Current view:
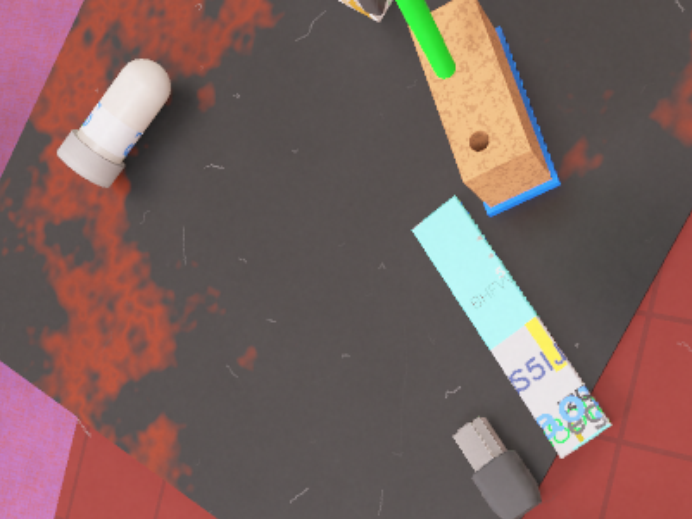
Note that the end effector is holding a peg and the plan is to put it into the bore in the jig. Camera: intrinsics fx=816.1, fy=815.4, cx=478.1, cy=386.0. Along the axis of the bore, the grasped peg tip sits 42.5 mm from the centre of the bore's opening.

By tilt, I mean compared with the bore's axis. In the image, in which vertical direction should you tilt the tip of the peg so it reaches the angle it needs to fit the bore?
Up
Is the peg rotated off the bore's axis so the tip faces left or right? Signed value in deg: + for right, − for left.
-6
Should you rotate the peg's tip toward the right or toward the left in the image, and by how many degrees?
Toward the right, 6°
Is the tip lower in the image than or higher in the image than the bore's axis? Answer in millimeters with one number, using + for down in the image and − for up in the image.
-3
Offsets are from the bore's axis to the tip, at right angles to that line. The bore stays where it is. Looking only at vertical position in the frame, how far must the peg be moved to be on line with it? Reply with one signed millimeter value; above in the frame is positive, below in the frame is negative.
-3 mm
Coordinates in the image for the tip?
(445, 68)
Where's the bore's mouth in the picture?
(479, 141)
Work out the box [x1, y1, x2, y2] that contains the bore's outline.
[469, 130, 489, 151]
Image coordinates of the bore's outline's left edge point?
(469, 142)
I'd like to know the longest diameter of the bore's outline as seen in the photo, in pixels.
22 px
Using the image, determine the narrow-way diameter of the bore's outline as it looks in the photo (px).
19 px
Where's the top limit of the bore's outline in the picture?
(479, 130)
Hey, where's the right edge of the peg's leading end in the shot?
(455, 67)
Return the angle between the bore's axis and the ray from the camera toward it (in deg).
28 degrees
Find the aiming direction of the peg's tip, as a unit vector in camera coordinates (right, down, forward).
[0.21, 0.11, 0.97]
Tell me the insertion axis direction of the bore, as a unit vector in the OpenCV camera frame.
[0.32, 0.08, 0.94]
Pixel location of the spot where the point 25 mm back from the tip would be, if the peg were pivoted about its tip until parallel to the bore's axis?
(407, 20)
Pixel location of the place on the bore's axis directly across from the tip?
(428, 82)
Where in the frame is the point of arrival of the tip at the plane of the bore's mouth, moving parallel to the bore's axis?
(493, 129)
